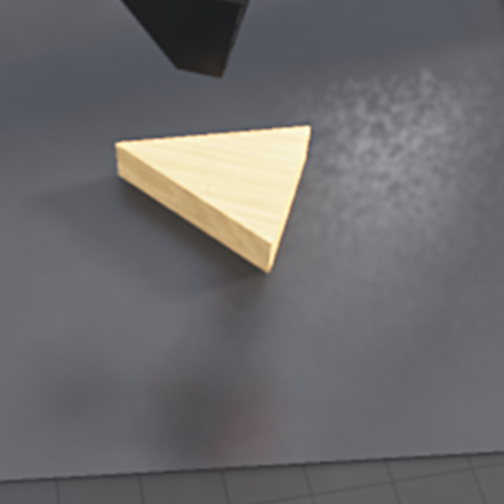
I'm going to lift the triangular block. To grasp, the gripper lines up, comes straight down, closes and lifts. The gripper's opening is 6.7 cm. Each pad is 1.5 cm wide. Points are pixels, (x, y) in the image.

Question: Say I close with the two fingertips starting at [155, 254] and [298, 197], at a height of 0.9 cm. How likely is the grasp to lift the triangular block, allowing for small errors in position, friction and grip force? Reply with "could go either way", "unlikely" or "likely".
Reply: could go either way
